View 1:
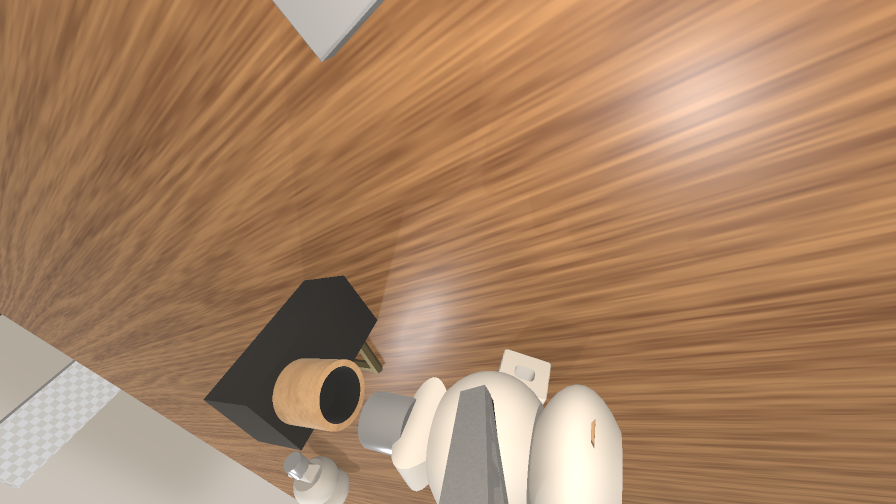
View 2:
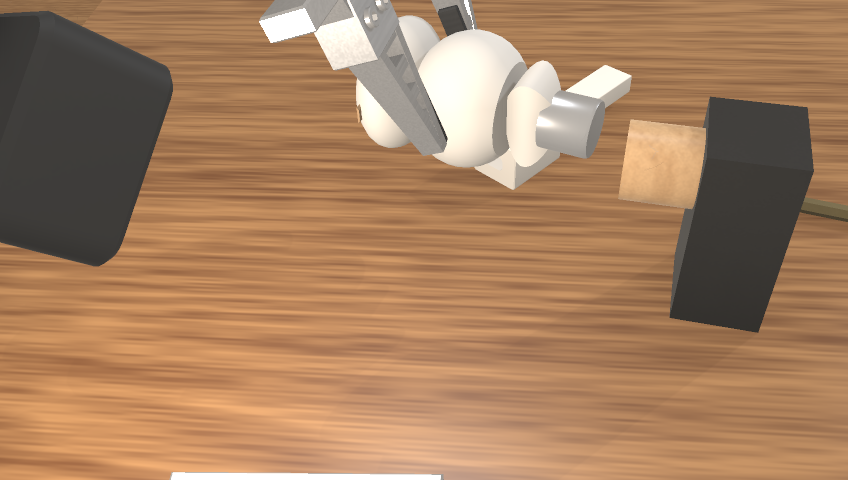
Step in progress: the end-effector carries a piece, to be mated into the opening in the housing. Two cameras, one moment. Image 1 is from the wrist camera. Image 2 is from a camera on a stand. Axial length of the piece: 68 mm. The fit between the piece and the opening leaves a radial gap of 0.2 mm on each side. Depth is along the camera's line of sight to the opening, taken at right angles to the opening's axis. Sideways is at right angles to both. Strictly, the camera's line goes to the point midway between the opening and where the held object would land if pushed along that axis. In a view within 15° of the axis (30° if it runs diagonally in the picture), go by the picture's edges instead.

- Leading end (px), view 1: x=373, y=418
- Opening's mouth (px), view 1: x=341, y=394
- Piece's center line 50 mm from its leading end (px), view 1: x=542, y=459
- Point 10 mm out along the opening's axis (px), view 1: x=365, y=396
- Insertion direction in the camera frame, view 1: [-0.86, 0.12, 0.50]
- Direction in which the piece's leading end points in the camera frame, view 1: [-0.92, -0.03, 0.39]
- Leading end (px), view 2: x=595, y=129
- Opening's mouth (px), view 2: x=624, y=159
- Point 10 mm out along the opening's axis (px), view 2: x=585, y=154
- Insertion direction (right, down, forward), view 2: [0.96, 0.15, -0.23]
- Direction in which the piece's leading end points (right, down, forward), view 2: [0.89, 0.28, -0.36]
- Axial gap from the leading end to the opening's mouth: 9 mm
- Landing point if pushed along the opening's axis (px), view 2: x=628, y=133
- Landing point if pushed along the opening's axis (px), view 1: x=352, y=415
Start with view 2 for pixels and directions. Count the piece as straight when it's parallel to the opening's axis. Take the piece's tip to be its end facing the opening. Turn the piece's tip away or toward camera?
away
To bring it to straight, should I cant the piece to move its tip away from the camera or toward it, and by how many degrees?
Tip away from the camera, 9°
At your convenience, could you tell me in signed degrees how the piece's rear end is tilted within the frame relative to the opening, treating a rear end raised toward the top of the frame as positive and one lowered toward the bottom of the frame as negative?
+7°
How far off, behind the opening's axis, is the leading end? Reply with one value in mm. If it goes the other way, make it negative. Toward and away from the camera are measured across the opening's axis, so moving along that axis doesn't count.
6
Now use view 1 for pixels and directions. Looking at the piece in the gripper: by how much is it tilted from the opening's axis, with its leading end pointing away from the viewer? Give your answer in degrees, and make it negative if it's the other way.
-10
